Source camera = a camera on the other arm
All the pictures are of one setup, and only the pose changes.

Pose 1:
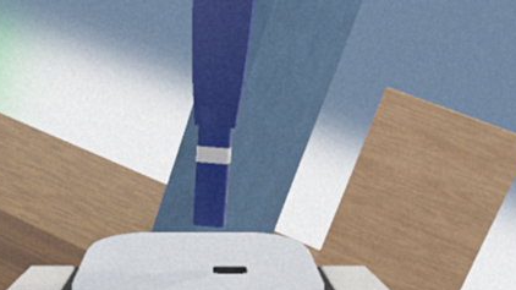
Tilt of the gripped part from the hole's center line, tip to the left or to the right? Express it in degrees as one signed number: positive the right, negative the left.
-4
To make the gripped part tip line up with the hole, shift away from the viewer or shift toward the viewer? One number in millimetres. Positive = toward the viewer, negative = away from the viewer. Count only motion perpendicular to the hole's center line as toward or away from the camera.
-0.1

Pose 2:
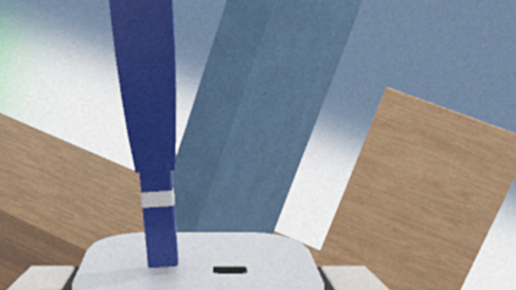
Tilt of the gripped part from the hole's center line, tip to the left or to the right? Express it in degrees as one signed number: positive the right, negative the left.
4
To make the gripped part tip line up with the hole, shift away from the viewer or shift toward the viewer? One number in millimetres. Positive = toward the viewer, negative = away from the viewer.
0.2

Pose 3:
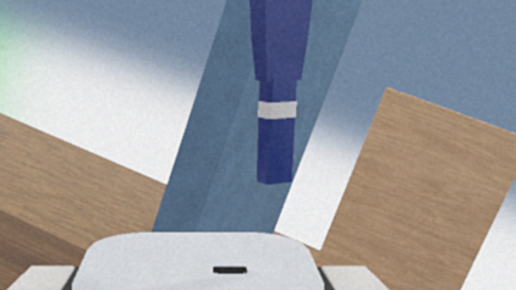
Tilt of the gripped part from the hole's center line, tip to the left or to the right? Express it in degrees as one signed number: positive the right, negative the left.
0
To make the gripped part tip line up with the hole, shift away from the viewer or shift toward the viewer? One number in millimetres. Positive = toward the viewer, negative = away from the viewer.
0.9

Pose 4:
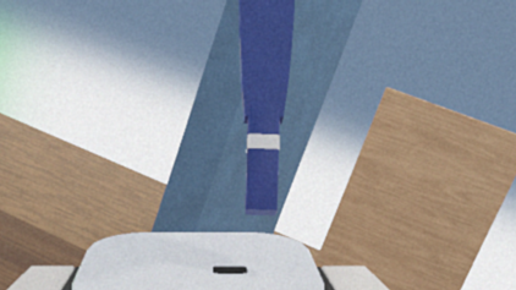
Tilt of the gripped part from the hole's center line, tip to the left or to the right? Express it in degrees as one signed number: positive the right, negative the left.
0
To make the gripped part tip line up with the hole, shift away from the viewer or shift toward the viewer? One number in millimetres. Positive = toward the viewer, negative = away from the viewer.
0.3

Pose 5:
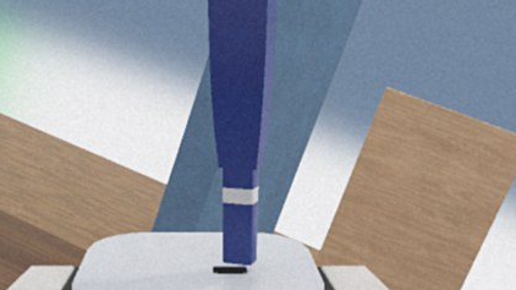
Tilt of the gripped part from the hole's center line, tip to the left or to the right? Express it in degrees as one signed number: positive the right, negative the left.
0

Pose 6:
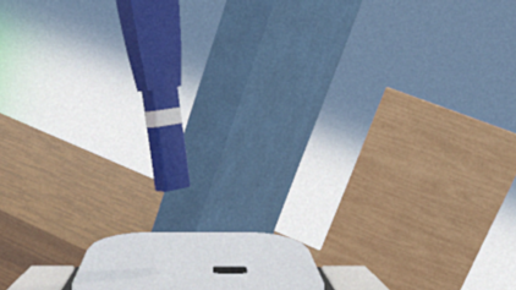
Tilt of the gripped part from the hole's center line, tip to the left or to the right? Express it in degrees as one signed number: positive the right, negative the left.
7
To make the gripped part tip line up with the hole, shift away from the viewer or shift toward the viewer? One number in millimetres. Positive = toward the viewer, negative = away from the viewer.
1.3

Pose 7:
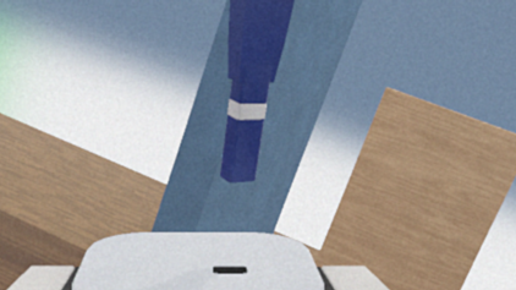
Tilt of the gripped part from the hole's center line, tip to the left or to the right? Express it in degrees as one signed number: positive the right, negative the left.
-7
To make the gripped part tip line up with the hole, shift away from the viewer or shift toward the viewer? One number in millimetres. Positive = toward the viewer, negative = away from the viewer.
1.8

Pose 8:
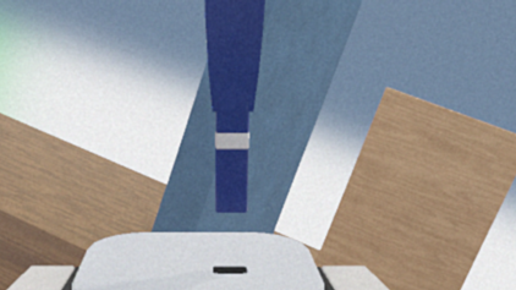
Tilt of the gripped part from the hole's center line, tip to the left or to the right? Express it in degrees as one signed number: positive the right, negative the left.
0
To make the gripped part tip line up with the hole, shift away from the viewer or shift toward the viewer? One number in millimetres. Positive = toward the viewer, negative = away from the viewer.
0.0
